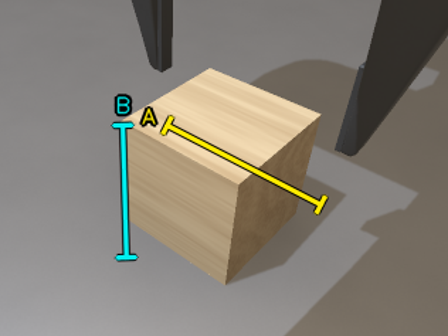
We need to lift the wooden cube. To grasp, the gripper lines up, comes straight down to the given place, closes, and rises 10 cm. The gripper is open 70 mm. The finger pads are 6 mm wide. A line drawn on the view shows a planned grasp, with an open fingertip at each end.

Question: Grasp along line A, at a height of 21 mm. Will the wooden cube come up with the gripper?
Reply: Yes
